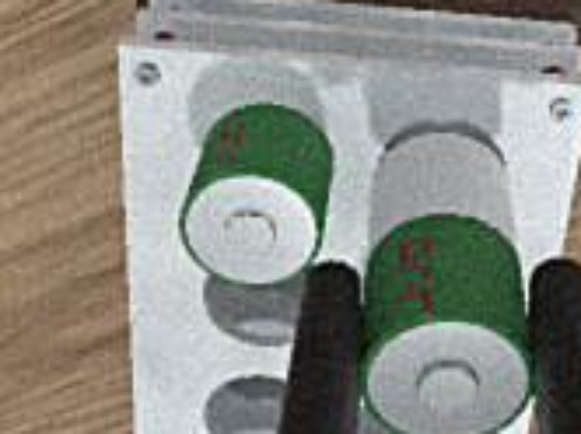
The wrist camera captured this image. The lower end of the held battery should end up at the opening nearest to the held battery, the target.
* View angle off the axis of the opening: 32 degrees
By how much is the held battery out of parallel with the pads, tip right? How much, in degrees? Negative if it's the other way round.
-1
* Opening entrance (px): [441, 175]
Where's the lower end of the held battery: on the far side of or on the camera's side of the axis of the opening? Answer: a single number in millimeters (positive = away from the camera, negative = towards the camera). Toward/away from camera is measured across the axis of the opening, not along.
-6.6
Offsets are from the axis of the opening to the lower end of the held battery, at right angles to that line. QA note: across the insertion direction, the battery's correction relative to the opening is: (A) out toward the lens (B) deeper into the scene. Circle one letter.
B
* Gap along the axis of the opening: 16.2 mm
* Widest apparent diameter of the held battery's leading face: 139 px
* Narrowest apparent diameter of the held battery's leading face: 115 px
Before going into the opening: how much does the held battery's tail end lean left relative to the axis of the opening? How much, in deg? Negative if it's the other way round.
-1
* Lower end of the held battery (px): [439, 191]
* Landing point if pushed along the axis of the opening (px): [439, 147]
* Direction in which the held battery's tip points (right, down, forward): [-0.03, -0.50, 0.87]
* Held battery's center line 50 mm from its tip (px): [447, 383]
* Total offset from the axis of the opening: 6.6 mm
